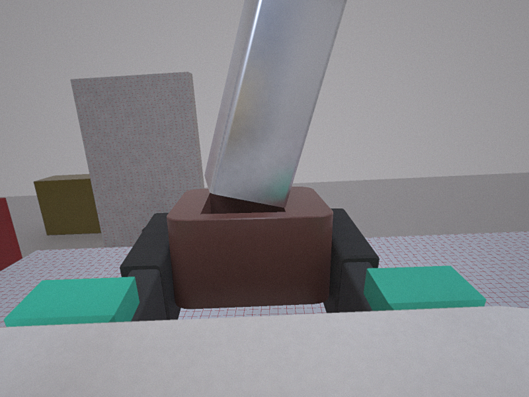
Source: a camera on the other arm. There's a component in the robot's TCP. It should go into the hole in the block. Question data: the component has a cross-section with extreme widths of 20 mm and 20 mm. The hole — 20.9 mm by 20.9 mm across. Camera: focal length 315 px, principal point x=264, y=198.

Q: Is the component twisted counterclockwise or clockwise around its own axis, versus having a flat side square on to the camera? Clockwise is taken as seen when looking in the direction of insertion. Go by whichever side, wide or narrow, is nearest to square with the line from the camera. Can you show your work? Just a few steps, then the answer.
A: Across its leading end, its midline runs from x=206, y=182 to x=276, y=196
Square to the camera, that would run from x=206, y=180 to x=277, y=199
So it's rolled about 14° counterclockwise
Answer: counterclockwise
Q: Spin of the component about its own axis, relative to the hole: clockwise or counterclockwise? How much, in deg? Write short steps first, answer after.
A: Across its leading end, its midline runs from x=206, y=182 to x=276, y=196
Matched to the hole, that would run from x=206, y=181 to x=277, y=198
So it's rolled about 11° counterclockwise
Answer: counterclockwise, 11 degrees
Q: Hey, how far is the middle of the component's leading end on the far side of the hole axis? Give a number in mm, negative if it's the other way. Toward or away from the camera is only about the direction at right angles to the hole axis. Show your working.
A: Leading end at x=242, y=190, hole at x=243, y=201
Gap along the axis ≈ 3.2 mm
Pushed straight in, it lands at x=242, y=201
Its miss has a component of 0.3 px to the far side
Scale that way ≈ 0.98 px/mm
Offset = 0.3 / 0.98 = 0.3 mm
Answer: 0.3
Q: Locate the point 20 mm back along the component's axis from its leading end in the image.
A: x=261, y=117
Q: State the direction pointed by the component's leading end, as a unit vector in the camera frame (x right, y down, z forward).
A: [-0.26, 0.94, 0.23]
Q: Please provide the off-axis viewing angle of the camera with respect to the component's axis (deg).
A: 77 degrees
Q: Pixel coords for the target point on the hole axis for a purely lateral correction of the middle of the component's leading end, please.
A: x=243, y=190
